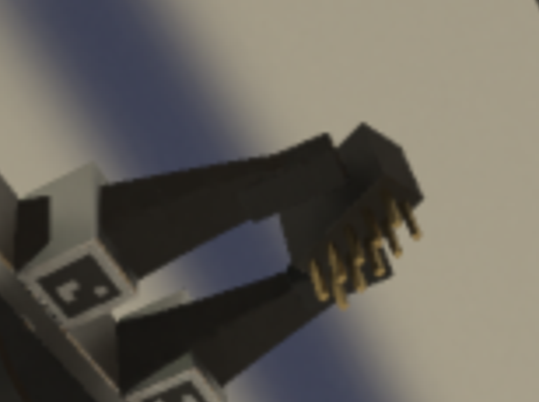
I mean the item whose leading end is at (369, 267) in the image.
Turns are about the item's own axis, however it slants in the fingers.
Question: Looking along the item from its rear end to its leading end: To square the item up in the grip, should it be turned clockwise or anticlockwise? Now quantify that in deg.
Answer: anticlockwise, 28°
